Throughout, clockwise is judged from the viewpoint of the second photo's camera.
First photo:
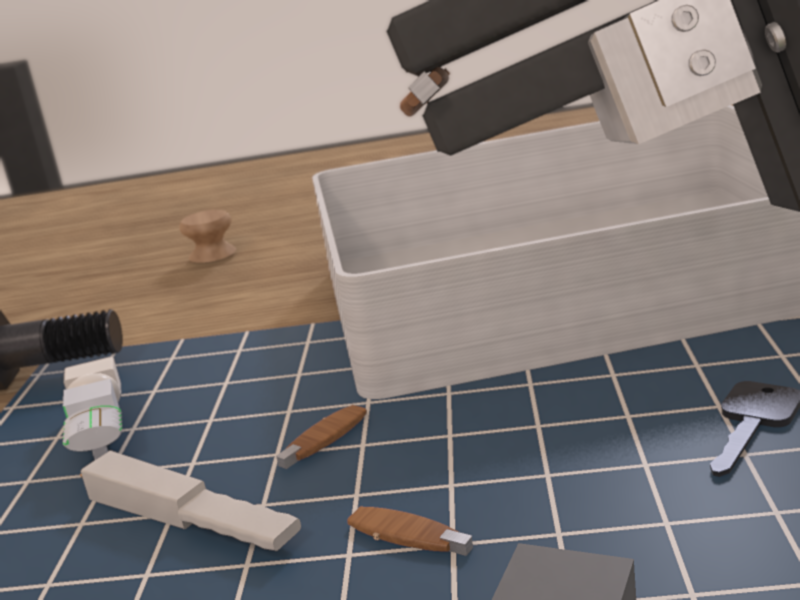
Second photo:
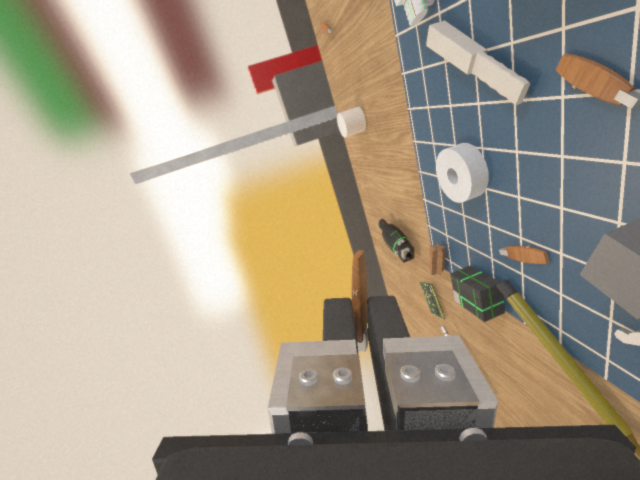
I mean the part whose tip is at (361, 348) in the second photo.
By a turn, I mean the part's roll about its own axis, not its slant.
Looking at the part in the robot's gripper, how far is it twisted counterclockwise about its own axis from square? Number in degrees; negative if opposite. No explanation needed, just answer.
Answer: -20
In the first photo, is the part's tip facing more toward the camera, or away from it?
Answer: toward
